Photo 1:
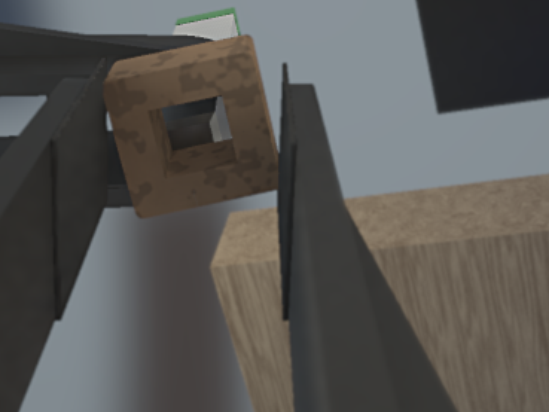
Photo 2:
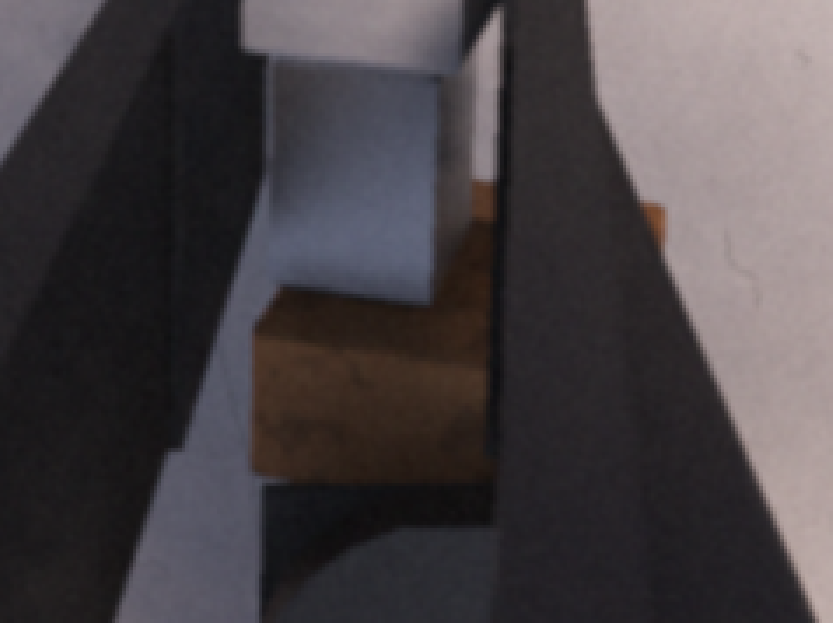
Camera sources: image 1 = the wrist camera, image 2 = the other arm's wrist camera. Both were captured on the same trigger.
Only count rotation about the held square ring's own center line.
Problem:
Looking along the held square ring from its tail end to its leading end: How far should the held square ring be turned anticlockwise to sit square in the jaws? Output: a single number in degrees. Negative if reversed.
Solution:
-13.9
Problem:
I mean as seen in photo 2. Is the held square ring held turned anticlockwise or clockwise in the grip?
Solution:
clockwise
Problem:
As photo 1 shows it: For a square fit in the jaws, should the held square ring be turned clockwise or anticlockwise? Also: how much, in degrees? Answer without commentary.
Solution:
13.9° clockwise
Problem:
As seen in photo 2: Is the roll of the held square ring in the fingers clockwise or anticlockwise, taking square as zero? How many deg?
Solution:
13.9° clockwise
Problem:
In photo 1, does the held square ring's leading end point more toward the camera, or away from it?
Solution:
away
